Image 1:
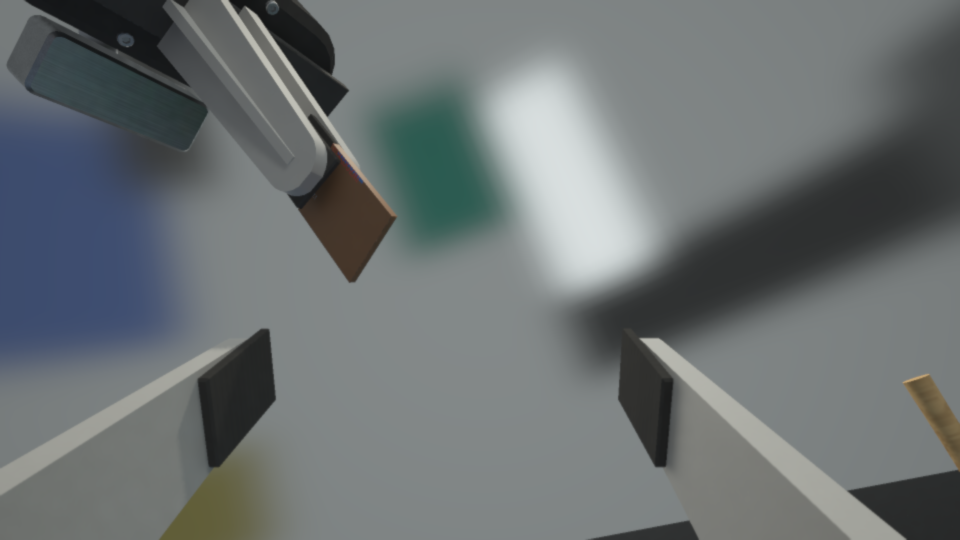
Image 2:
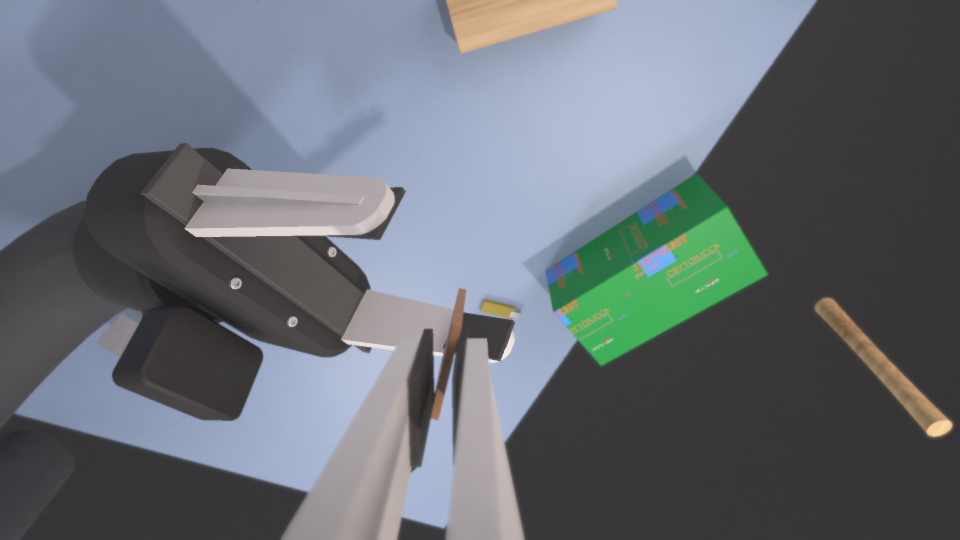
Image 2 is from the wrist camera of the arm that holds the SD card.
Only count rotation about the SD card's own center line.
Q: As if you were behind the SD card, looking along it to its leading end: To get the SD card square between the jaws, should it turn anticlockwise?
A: Yes
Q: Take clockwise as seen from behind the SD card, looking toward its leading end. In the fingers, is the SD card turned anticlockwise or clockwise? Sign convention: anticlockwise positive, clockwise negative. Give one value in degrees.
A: -14
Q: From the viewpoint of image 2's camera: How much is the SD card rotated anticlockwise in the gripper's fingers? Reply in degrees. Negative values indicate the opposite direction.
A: -14
